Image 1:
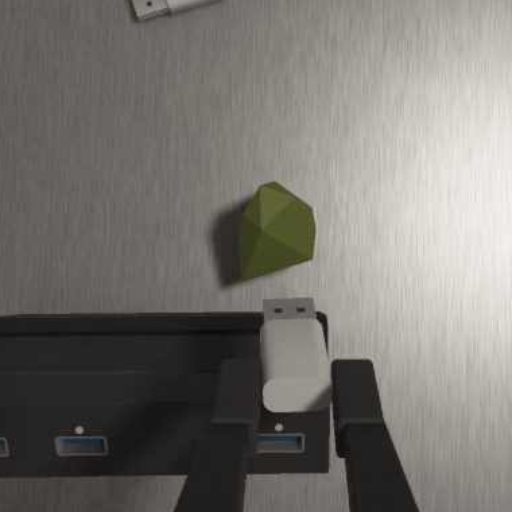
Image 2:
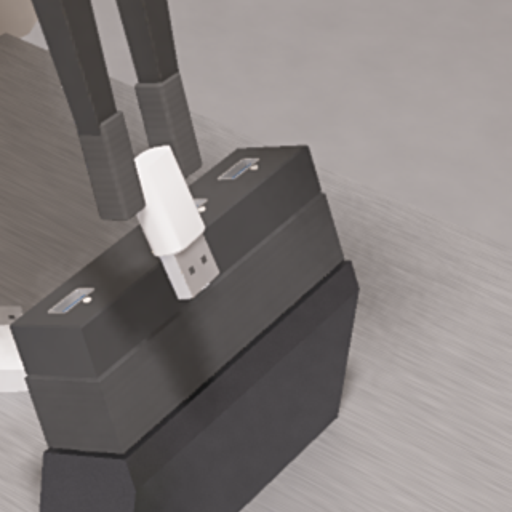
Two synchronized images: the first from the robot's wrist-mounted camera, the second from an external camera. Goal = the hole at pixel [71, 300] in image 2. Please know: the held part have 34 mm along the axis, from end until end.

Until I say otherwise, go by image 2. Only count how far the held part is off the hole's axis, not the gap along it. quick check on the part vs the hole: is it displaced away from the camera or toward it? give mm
toward the camera, 31.2 mm
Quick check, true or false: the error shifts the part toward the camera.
True
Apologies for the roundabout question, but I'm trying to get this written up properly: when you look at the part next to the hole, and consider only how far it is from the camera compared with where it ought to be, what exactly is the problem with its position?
It's too close to the camera
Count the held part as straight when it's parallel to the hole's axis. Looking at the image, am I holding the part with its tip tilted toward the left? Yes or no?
No
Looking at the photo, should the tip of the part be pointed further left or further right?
It should be pointed further left.
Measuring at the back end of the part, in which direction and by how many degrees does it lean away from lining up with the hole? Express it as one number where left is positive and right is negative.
+6°
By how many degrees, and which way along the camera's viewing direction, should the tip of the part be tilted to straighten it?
2° away from the camera
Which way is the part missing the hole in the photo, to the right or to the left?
It's missing it to the right.
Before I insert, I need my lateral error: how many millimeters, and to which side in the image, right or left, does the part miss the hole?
30.5 mm, right
